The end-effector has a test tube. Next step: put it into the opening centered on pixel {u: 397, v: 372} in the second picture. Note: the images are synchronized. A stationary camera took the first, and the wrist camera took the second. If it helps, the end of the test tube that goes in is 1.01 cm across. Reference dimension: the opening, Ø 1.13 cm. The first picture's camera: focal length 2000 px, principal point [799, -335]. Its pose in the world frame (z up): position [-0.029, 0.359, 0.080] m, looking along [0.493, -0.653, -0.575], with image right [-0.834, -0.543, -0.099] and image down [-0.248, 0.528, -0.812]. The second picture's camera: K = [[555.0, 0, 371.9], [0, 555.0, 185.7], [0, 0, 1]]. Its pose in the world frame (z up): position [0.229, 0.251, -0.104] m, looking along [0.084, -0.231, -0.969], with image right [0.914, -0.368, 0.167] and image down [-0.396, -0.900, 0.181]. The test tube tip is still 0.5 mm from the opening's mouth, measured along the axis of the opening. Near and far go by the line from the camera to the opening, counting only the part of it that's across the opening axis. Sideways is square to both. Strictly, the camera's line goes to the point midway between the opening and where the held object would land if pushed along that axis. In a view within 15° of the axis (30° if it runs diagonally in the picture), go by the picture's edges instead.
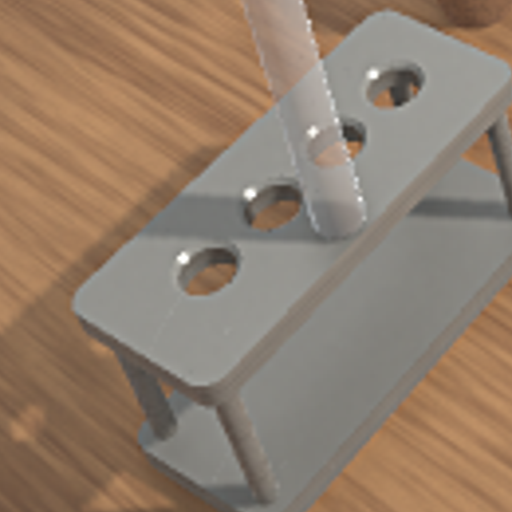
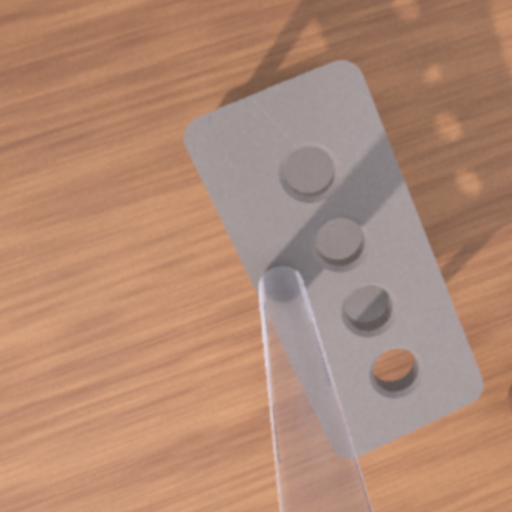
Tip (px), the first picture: [340, 221]
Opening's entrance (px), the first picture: [392, 84]
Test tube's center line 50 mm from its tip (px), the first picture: [279, 25]
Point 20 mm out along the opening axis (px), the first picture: [371, 16]
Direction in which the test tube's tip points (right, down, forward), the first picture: [0.10, 0.85, 0.51]
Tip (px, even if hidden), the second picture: [280, 285]
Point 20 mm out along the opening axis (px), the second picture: [417, 421]
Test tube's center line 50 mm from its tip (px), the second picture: [309, 426]
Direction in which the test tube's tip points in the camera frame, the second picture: [-0.23, -0.22, 0.95]
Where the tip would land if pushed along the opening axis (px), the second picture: [280, 285]
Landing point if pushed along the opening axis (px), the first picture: [341, 222]

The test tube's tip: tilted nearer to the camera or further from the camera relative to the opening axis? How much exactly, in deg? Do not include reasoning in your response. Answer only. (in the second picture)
Nearer, 3°

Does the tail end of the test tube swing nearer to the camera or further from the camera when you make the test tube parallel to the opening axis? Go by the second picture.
Nearer

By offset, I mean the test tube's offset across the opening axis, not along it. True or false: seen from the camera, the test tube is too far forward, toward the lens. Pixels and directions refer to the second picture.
True

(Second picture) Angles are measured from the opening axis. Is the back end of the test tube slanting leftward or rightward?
It slants rightward.

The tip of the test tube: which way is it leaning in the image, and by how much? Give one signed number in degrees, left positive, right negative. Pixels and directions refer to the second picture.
3°

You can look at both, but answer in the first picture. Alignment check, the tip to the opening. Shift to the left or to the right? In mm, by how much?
Right, 17.9 mm
